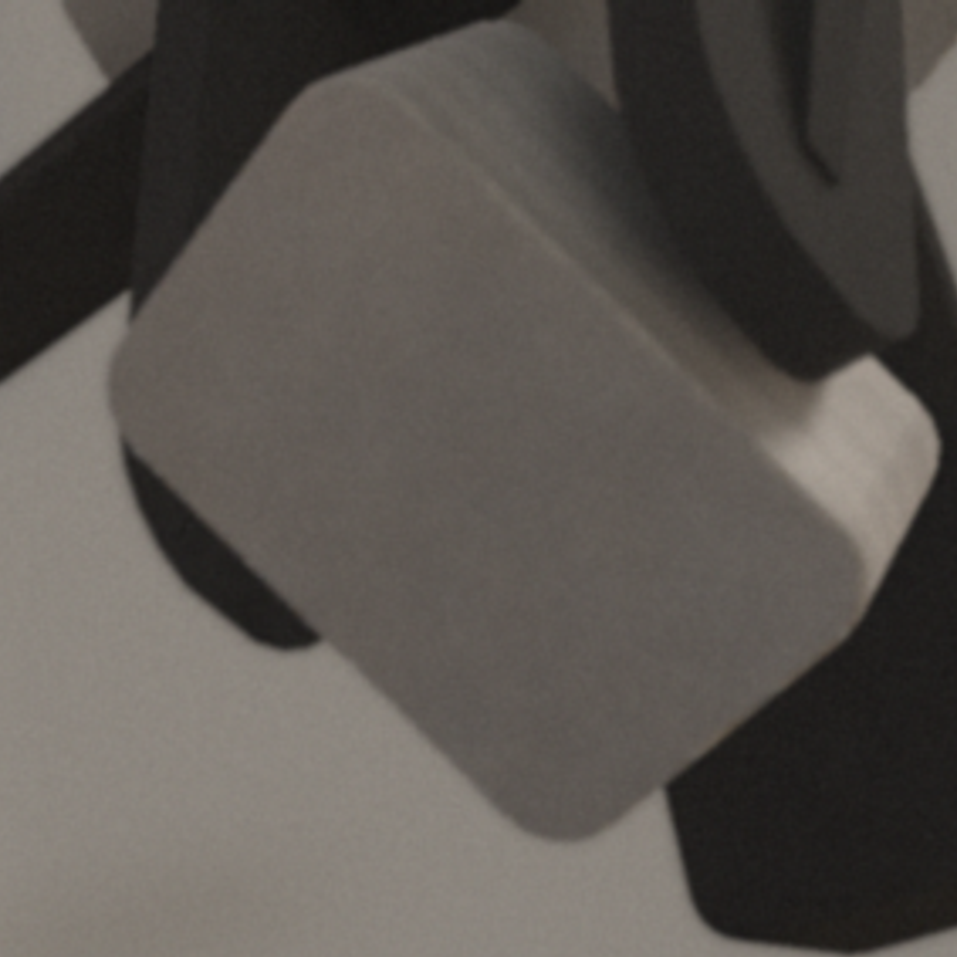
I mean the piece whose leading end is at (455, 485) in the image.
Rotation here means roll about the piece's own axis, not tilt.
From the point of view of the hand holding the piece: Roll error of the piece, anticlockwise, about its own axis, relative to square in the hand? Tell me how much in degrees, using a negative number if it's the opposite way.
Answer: -16

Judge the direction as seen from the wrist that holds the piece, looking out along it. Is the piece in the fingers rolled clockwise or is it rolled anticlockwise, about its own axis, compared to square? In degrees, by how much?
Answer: 16° clockwise

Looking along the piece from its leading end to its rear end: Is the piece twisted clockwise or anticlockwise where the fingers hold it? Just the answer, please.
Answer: anticlockwise
